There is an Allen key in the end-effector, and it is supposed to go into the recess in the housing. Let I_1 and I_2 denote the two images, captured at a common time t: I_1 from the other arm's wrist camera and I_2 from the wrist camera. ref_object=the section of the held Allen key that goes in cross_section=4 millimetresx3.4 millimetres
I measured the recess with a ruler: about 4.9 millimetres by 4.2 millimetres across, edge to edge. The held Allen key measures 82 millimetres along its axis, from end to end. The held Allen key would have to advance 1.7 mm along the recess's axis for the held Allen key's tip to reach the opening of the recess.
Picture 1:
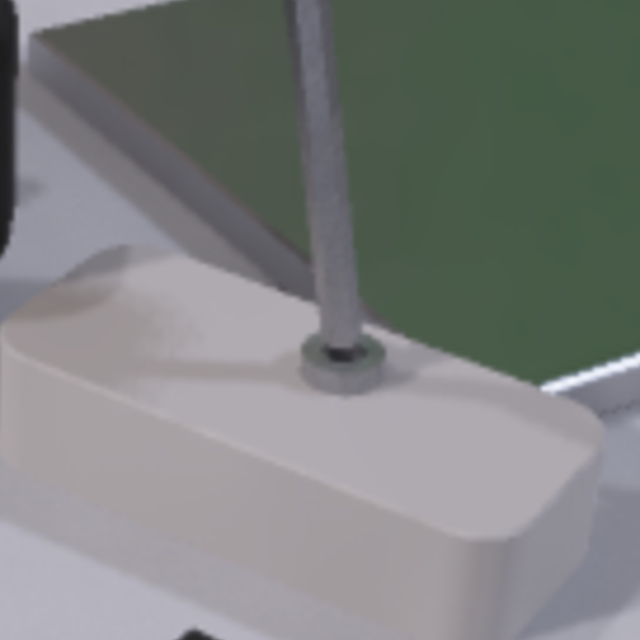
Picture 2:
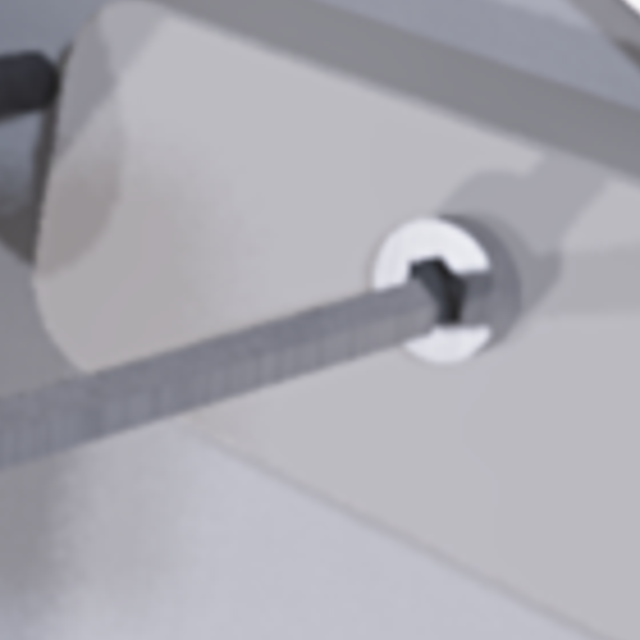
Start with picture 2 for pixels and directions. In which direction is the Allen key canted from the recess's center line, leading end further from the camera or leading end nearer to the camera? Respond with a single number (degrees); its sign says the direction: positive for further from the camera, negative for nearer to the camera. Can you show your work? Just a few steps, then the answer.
If it were straight, the Allen key would be seen about 36° from end-on
It's seen about 47° from end-on
Its rear end leans 47 - 36 = 11° further from the camera, so its leading end points nearer to the camera
=> -11
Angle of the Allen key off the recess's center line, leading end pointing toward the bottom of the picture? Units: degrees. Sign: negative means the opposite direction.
-1
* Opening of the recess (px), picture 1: (343, 350)
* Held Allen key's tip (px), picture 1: (342, 340)
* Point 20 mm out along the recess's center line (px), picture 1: (362, 168)
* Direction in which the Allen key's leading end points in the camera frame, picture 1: [0.13, 0.75, 0.65]
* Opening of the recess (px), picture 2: (433, 291)
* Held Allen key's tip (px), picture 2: (416, 308)
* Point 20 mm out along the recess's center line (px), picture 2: (217, 348)
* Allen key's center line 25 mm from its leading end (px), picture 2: (84, 409)
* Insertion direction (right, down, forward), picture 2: [0.76, -0.09, 0.64]
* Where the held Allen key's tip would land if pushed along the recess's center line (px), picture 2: (432, 304)
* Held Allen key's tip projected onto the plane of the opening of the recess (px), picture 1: (340, 354)
